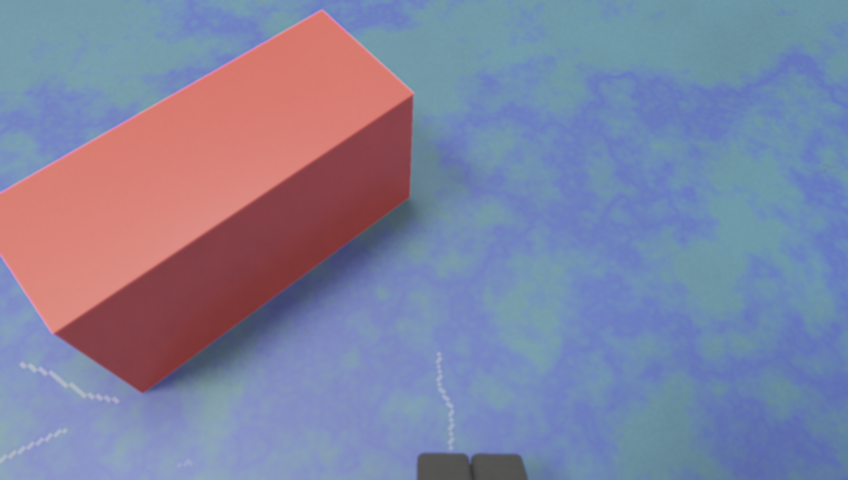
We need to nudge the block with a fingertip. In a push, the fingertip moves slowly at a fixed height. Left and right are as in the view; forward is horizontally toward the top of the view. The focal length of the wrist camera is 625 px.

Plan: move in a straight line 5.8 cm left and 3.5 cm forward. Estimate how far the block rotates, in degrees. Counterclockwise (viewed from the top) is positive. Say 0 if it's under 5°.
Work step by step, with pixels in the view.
The push goes from [468, 475] to [108, 251].
In the view, it goes mostly left.
The center of mass is at [232, 202]. Projected to the push's height, it's at [234, 207].
The push's line passes below the center of mass.
Pushing left, below the center of mass, turns it clockwise.
Answer: -35

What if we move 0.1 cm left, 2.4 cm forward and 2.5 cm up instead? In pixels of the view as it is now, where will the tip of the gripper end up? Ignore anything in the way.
[472, 244]

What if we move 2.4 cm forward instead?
[463, 319]
